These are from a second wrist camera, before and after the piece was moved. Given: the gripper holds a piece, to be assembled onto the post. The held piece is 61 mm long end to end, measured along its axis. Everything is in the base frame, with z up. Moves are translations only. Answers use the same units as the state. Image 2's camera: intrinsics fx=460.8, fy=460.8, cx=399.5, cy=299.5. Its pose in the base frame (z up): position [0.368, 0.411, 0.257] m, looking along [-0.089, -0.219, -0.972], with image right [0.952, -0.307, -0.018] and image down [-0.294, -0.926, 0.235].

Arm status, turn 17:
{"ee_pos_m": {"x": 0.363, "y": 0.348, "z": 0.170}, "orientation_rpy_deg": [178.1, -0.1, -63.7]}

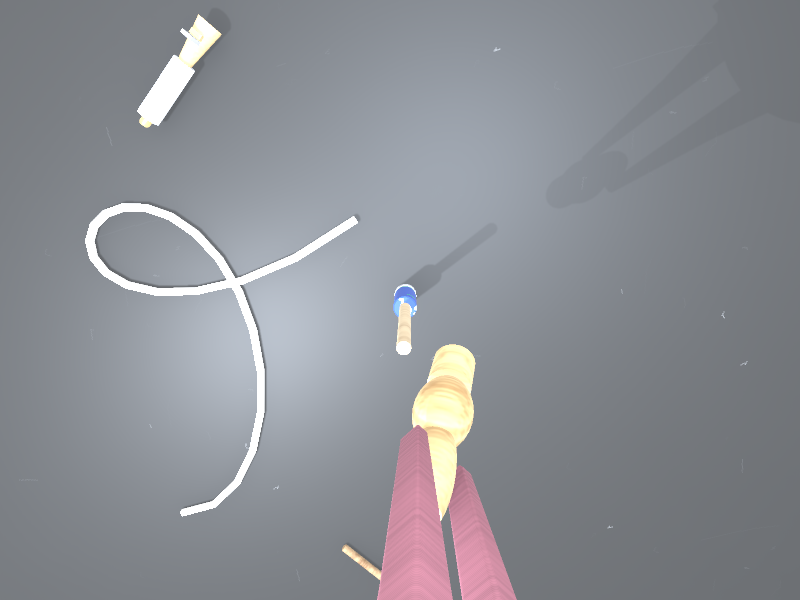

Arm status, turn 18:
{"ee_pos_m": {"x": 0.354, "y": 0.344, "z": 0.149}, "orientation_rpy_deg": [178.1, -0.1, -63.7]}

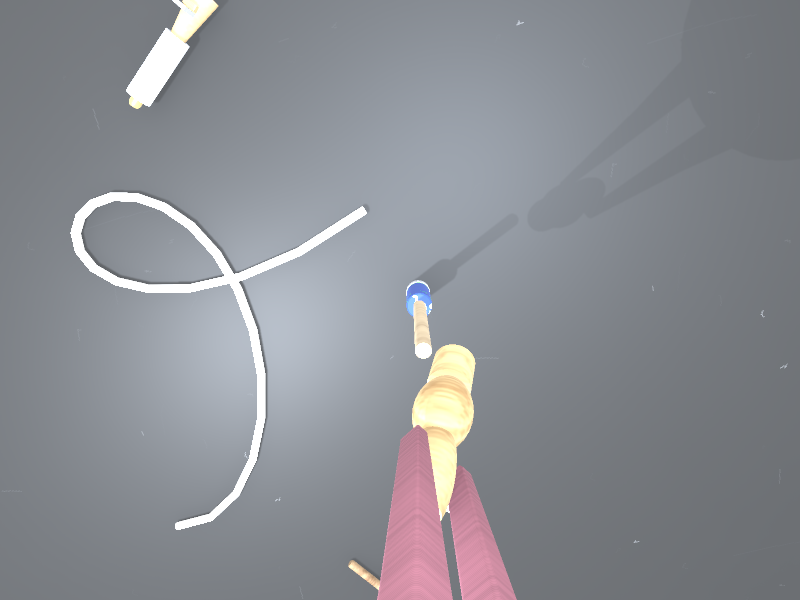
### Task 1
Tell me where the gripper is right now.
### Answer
{"x": 0.354, "y": 0.344, "z": 0.149}

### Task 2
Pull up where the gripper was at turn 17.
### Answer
{"x": 0.363, "y": 0.348, "z": 0.170}
